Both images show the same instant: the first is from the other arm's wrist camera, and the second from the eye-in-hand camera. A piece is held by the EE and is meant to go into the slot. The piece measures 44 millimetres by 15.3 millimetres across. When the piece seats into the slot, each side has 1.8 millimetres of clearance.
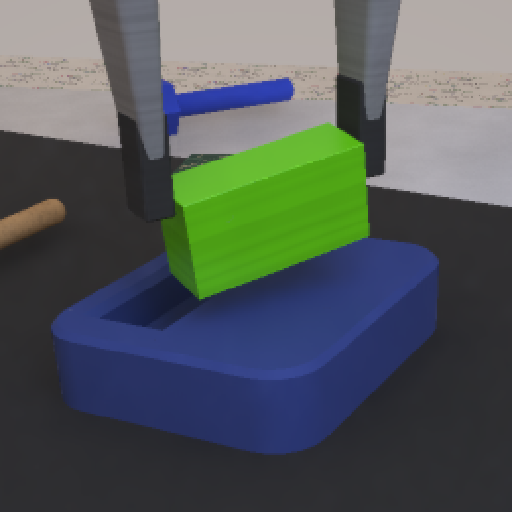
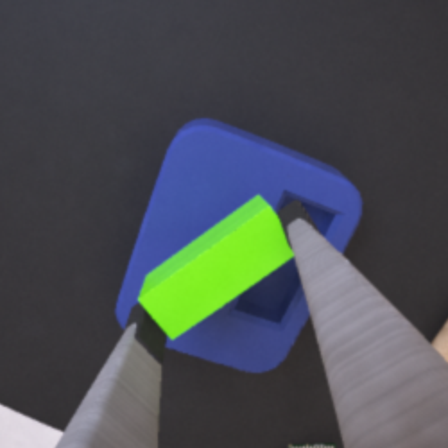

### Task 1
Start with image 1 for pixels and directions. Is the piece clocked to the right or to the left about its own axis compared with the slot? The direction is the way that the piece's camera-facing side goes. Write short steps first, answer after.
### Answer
Across its leading end, its midline runs from (184, 286) to (352, 224)
Matched to the slot, that would run from (222, 303) to (313, 210)
So it's rolled about 33° to the left
Answer: left

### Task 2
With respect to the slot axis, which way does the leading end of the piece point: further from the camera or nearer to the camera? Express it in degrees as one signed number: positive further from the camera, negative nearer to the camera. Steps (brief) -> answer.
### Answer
Leading end at (270, 254)
20 mm back along its center line: (260, 172)
If it were straight, that would be at (266, 166)
The difference has a component of 4.0 px nearer to the camera
At about 1.28 px/mm, that's 4.0 / 1.28 = 3.1 mm
Its back end leans asin(3.1 / 20) = 9° that way, so its leading end points further from the camera
Answer: 9

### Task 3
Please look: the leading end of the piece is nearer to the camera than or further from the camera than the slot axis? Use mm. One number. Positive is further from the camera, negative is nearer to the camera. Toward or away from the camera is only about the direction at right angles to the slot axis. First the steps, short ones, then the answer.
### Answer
Image 1: leading end at (270, 254), slot at (182, 284)
Image 2: leading end at (215, 254), slot at (283, 266)
Let g be the gap along the axis, d the offset away from image 1's camera, and s the offset to the right in image 1
s ≈ 21.4 mm
In image 1 it looks 5.1 mm out along the axis: 0.94 g + 0.35 d - 0.01 s = 5.1
In image 2 it looks -9.8 mm out along the axis: 0.46 g + 0.88 d - 0.1 s = -9.8
Solving: g = 11.0 mm, d = -14.5 mm
Answer: -14.5

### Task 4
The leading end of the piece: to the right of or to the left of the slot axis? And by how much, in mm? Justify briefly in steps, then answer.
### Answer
Leading end at (270, 254), slot at (182, 284)
Gap along the axis ≈ 11.3 mm
Pushed straight in, it lands at (272, 301)
Its miss has a component of 88.9 px to the right
Scale that way ≈ 4.15 px/mm
Offset = 88.9 / 4.15 = 21.4 mm
Answer: right, 21.4 mm
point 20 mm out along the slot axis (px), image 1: (175, 203)
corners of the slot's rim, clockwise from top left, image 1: (93, 313), (200, 248), (263, 258), (160, 325)
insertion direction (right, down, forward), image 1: [0.05, 0.84, 0.55]
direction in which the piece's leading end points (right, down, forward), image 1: [0.12, 0.73, 0.67]
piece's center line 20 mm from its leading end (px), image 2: (218, 273)
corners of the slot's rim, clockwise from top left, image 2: (287, 197), (337, 216), (280, 326), (233, 312)
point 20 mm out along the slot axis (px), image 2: (292, 295)
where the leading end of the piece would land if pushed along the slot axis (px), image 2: (216, 240)
